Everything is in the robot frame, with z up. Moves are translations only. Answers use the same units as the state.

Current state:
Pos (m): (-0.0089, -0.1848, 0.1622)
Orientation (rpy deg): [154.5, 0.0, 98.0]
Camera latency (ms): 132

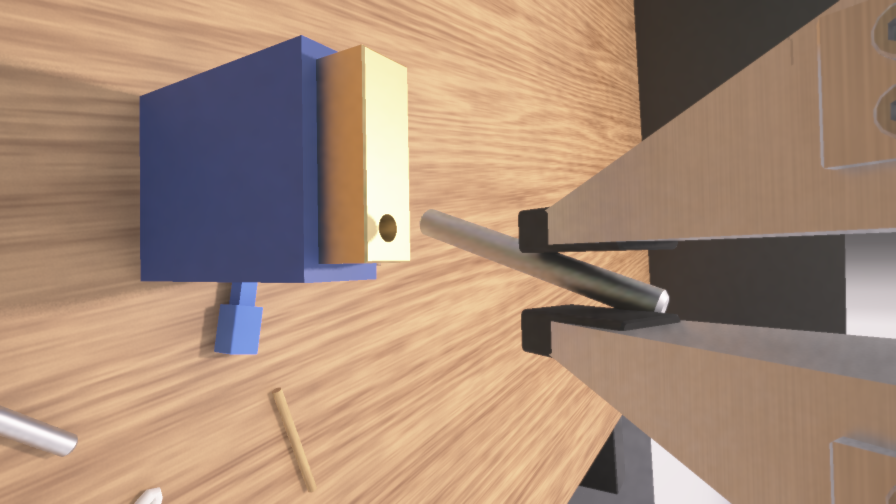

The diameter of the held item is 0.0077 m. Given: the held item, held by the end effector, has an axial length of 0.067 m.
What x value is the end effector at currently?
-0.0089
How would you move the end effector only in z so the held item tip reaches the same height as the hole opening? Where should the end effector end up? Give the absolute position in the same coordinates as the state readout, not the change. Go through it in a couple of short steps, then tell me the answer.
Now at (-0.0089, -0.1848, 0.1622)
Move by (0.0000, 0.0000, -0.0129)
x: -0.0089 + 0.0000 = -0.0089
y: -0.1848 + 0.0000 = -0.1848
z: 0.1622 - 0.0129 = 0.1493
Final answer: (-0.0089, -0.1848, 0.1493)
